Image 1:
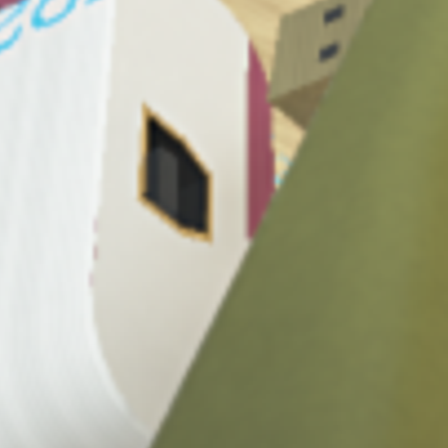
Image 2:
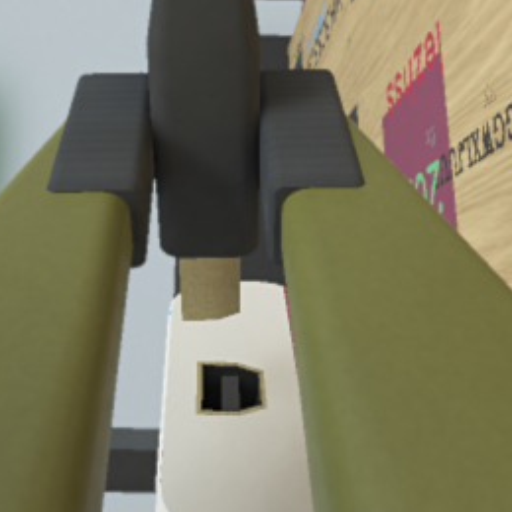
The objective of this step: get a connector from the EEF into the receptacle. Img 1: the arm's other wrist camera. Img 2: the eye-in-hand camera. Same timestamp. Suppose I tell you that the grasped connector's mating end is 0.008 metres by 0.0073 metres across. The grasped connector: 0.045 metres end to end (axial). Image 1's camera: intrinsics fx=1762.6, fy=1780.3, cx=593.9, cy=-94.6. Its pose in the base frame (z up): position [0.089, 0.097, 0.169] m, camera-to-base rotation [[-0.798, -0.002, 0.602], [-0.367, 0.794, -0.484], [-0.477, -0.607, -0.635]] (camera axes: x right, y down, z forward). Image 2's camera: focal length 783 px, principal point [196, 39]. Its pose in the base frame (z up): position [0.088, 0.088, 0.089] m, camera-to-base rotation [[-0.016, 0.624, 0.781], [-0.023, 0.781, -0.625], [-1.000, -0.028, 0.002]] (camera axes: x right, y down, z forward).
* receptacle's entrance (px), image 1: [176, 180]
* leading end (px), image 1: [301, 84]
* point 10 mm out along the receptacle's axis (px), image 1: [280, 127]
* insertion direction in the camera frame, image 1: [-0.87, 0.44, 0.23]
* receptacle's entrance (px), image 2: [230, 387]
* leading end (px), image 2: [211, 297]
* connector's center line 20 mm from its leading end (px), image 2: [207, 171]
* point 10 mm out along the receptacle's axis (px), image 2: [233, 324]
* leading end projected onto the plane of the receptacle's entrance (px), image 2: [207, 387]
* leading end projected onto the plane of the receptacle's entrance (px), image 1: [151, 160]

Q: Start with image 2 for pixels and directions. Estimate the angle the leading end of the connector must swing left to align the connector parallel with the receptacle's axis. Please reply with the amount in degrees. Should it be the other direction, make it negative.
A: 2.6

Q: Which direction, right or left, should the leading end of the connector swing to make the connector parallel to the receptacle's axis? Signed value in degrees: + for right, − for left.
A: -2.6

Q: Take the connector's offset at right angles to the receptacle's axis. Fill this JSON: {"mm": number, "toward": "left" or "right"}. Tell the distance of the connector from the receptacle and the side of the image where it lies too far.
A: {"mm": 3.1, "toward": "left"}

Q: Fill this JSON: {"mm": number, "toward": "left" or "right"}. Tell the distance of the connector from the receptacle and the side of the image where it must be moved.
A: {"mm": 3.1, "toward": "right"}

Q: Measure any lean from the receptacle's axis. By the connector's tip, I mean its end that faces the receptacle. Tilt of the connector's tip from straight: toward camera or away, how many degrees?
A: Away, 9.6°

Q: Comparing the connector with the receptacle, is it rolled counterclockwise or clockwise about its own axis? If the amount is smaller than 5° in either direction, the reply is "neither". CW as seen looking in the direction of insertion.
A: neither
